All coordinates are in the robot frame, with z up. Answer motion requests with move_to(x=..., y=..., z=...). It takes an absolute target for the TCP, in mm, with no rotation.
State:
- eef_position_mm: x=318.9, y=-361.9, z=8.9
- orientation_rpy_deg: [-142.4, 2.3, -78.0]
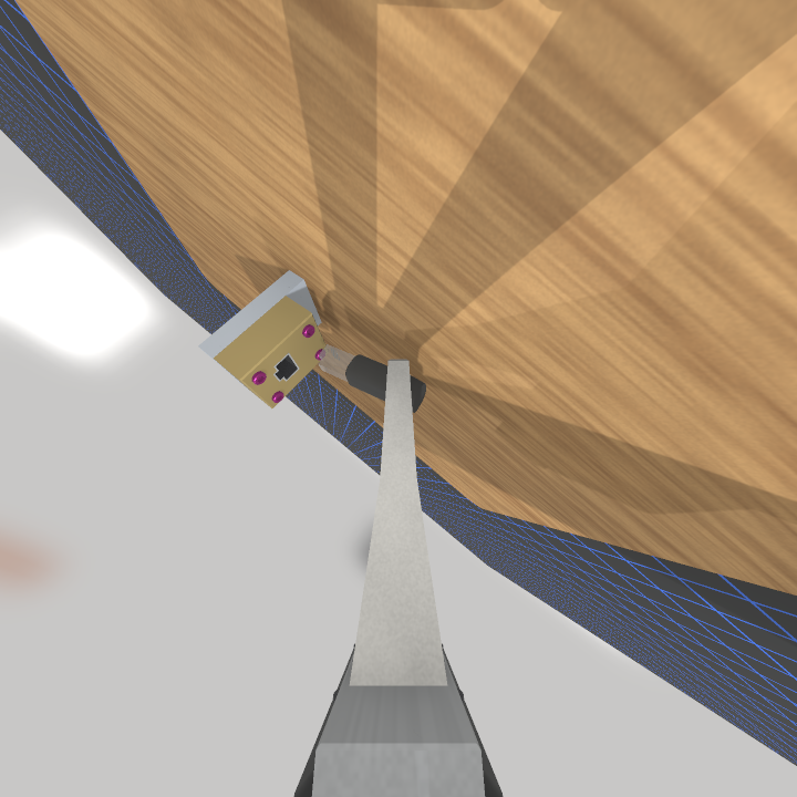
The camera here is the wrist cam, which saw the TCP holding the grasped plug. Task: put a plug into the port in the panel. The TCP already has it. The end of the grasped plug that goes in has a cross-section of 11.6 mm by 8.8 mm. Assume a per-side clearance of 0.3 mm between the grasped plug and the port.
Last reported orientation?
[-142.4, 2.3, -78.0]

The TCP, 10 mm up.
move_to(x=318.9, y=-361.9, z=18.9)
